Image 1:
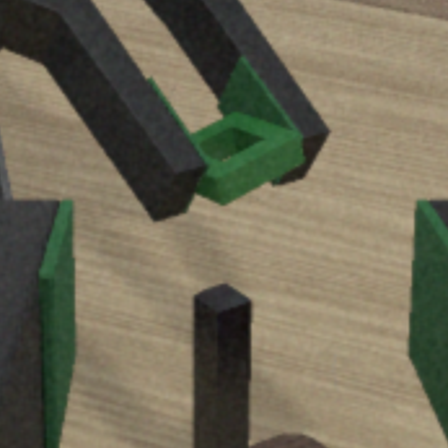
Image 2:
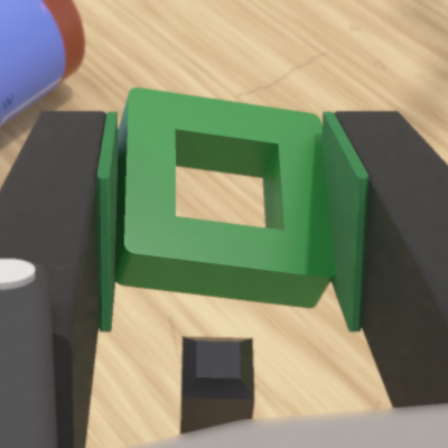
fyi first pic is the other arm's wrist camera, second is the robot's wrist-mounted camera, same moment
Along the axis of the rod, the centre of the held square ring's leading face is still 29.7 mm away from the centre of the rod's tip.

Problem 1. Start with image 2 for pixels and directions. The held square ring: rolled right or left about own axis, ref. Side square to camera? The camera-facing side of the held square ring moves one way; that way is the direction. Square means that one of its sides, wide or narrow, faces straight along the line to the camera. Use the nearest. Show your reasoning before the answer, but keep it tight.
Across its leading end, its midline runs from (115, 200) to (310, 225)
Square to the camera, that would run from (122, 173) to (307, 252)
So it's rolled about 20° right
So: right

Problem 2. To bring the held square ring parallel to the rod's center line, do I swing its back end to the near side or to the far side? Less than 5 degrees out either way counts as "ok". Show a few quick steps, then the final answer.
Leading end at (214, 213)
10 mm back along its center line: (236, 161)
If it were straight, that would be at (217, 155)
The difference has a component of 3.2 px to the near side
At about 6.59 px/mm, that's 3.2 / 6.59 = 0.5 mm
Its back end leans asin(0.5 / 10) = 3° that way, so its leading end points to the far side
So: ok

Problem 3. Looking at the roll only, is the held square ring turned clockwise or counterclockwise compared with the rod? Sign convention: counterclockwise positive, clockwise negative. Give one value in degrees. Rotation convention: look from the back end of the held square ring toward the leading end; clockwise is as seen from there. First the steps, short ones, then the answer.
Across its leading end, its midline runs from (115, 200) to (310, 225)
Matched to the rod, that would run from (115, 197) to (310, 227)
So it's rolled about 2° counterclockwise
So: 2

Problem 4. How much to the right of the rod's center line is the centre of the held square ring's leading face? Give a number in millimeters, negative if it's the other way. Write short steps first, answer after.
Leading end at (214, 213), rod at (218, 359)
Gap along the axis ≈ 29.7 mm
Pushed straight on, it lands at (206, 352)
Its miss has a component of 12.5 px left
Scale that way ≈ 7.37 px/mm
Offset = 12.5 / 7.37 = 1.7 mm
So: -1.7

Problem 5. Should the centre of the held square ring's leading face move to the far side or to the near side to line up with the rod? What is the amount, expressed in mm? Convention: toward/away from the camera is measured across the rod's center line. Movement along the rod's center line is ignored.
near side, 0.9 mm

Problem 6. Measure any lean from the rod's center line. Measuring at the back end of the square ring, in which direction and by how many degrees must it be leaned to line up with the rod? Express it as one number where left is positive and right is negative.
+12°
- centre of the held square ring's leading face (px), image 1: (232, 171)
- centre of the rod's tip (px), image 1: (222, 290)
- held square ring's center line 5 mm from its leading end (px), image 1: (228, 151)
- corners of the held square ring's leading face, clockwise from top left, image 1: (160, 180), (241, 137), (306, 161), (223, 207)
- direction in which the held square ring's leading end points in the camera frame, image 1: [0.21, 0.85, 0.48]
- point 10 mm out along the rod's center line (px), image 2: (221, 316)
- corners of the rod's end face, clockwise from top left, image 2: (196, 340), (239, 341), (240, 378), (196, 377)
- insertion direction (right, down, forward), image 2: [0.00, 0.68, 0.74]
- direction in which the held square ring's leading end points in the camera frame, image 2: [-0.21, 0.61, 0.76]
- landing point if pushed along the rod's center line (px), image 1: (230, 290)

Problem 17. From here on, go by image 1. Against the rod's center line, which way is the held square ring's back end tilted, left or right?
left

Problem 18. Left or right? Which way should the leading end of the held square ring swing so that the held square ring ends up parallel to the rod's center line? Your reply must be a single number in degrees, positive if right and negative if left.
-12
